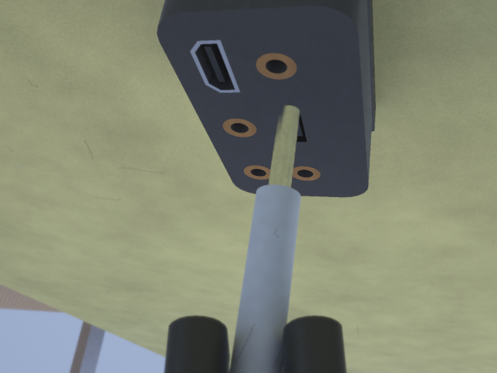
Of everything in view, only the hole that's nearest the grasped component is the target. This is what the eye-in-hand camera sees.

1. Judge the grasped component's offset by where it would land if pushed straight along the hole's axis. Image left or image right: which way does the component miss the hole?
Image right

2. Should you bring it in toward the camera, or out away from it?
Out away from it

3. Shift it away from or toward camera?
Away
